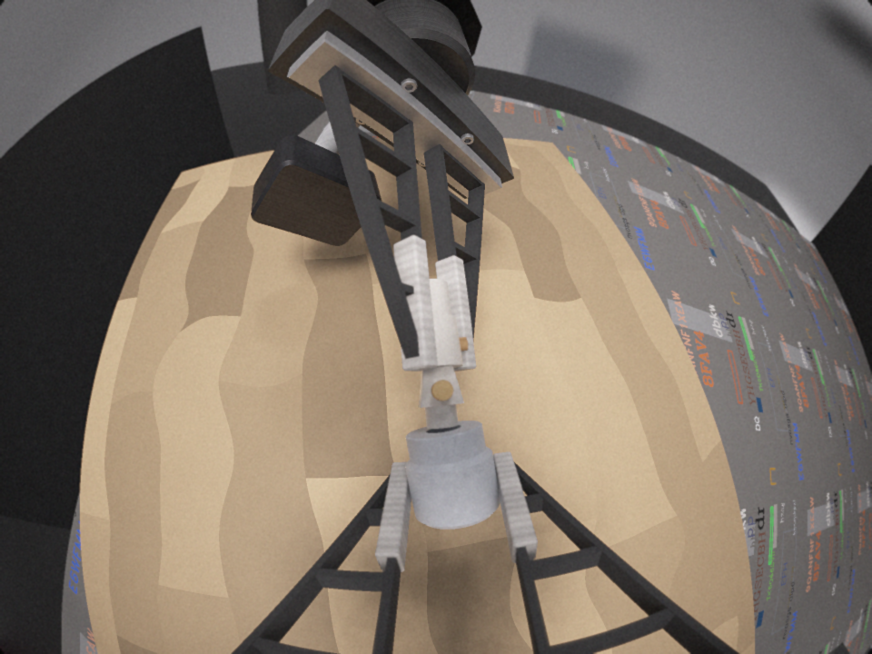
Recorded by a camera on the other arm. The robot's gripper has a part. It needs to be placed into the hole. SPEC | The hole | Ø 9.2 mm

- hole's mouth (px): (443, 428)
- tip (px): (442, 426)
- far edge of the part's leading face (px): (442, 425)
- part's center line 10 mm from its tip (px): (438, 388)
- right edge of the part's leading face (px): (457, 425)
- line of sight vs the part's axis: 85 degrees
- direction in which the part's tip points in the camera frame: [0.10, 0.97, -0.21]
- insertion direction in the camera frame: [0.17, 0.98, -0.12]
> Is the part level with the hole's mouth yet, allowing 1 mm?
yes
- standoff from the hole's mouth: 0.6 mm
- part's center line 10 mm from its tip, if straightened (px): (436, 389)
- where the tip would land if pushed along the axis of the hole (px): (442, 428)
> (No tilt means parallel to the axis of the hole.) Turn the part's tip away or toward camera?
away
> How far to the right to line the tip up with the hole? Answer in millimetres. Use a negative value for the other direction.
0.2
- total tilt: 6 degrees
